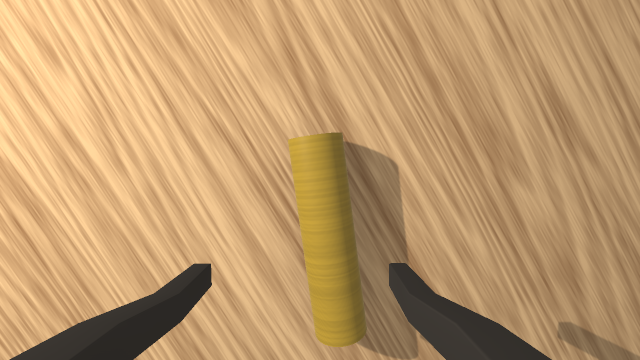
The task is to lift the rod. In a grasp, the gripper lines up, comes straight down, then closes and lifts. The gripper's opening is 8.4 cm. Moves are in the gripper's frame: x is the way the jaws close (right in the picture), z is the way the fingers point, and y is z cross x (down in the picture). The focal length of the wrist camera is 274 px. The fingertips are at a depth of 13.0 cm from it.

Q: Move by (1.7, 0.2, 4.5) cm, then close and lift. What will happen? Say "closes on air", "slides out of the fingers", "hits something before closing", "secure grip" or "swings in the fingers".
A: closes on air

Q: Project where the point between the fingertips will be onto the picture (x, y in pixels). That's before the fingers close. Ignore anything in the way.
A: (332, 248)

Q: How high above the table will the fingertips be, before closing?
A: 4.6 cm

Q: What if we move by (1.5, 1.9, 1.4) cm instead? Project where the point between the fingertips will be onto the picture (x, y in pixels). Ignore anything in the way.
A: (330, 297)

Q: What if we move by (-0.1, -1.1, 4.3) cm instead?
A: (303, 228)

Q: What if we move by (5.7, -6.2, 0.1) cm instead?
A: (423, 143)

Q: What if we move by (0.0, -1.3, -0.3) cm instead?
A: (299, 249)

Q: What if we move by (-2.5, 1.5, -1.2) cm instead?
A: (240, 319)

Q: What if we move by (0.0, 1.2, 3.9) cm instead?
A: (304, 266)
